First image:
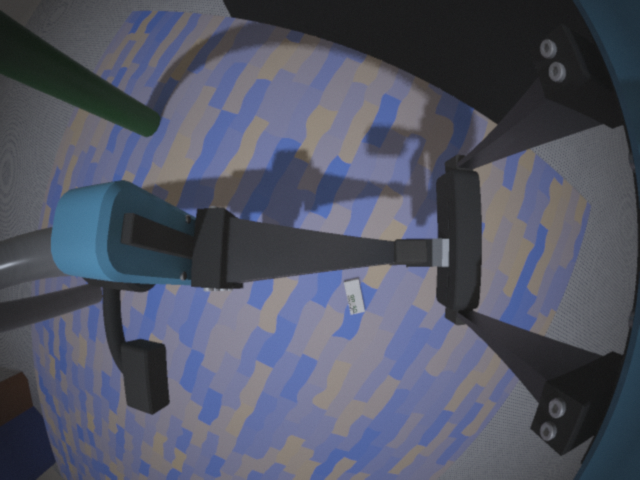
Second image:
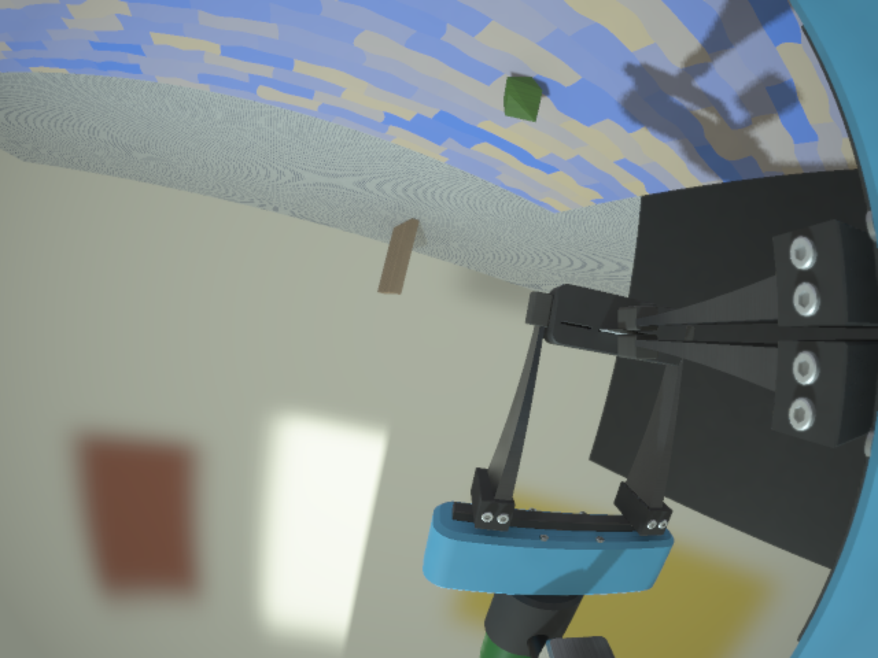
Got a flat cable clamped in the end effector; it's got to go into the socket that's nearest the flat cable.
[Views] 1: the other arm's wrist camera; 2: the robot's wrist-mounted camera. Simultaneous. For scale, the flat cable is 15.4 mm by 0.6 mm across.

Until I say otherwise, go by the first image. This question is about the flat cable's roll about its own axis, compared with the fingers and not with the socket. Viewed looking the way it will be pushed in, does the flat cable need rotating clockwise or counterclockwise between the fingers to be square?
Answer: counterclockwise
